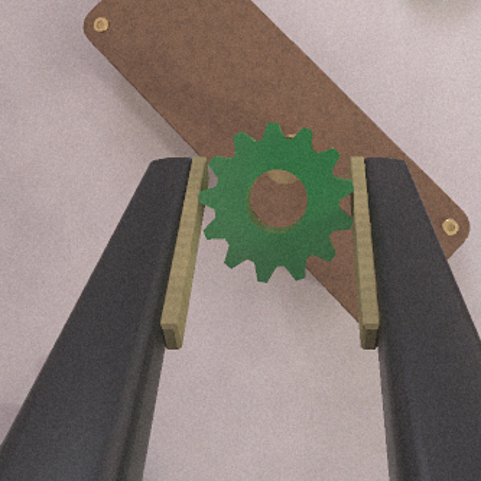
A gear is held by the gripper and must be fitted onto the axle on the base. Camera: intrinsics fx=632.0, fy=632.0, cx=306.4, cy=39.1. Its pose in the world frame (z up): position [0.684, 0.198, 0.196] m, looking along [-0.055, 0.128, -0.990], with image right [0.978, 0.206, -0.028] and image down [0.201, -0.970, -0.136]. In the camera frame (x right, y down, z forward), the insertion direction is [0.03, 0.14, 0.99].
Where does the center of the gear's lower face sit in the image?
(278, 197)
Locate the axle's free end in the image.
(285, 160)
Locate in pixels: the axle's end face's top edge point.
(285, 136)
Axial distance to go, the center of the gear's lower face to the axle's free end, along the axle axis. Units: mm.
Unclear from nearly end-on: roughly 3 to 16 mm. A side view would help.
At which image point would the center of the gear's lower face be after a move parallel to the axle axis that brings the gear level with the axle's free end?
(281, 193)
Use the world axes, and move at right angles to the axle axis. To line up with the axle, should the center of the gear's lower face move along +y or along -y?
+y
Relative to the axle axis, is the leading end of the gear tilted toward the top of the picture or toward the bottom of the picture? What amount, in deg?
2° down
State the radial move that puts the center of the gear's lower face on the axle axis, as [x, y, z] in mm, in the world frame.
[-0.6, 6.2, 0.0]
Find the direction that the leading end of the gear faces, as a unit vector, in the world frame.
[-0.02, -0.04, -1.00]
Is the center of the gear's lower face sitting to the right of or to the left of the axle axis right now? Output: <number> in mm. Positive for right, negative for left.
-0.7
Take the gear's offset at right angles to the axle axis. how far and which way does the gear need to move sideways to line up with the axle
0.7 mm right
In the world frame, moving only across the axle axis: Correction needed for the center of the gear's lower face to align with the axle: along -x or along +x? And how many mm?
0.6 mm -x
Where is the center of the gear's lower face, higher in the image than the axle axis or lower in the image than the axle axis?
Lower
